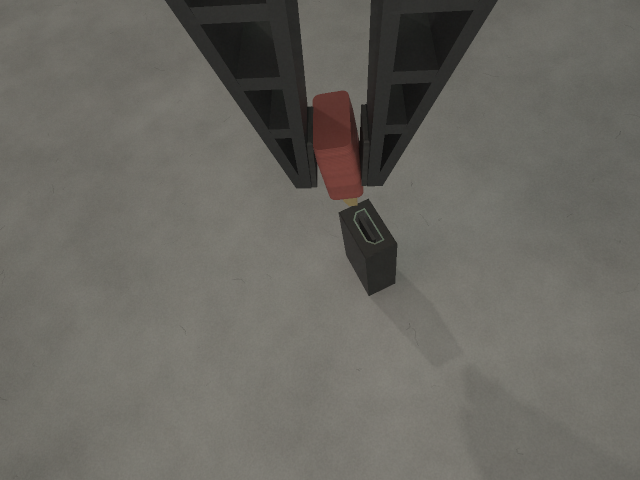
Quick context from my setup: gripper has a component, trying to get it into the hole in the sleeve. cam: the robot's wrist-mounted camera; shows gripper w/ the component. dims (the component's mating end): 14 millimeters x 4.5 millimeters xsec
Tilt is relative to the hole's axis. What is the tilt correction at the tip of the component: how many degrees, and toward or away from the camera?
2° toward the camera

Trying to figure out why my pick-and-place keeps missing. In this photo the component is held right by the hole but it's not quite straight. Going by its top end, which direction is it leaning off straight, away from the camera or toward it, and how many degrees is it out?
Toward the camera, 2°

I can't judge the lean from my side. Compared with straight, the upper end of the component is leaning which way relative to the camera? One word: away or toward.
toward

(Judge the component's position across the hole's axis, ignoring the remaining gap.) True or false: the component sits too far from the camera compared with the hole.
True

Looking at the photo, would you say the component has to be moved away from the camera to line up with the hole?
No

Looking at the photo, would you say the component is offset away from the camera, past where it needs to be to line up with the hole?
Yes

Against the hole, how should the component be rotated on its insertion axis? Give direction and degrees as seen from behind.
Anticlockwise 24°

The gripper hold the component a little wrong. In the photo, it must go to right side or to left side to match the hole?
Right side

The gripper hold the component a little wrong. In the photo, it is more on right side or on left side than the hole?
Left side

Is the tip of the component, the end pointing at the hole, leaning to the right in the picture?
Yes

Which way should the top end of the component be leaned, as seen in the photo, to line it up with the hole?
Right

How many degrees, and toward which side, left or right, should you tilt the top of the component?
4 degrees, right
